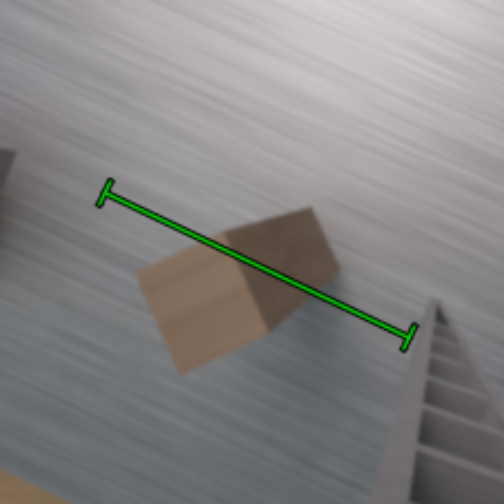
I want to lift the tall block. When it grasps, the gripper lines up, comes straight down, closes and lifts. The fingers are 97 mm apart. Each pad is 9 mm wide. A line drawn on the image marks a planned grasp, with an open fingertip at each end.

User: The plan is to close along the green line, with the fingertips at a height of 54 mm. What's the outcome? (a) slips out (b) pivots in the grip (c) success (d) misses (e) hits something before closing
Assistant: c
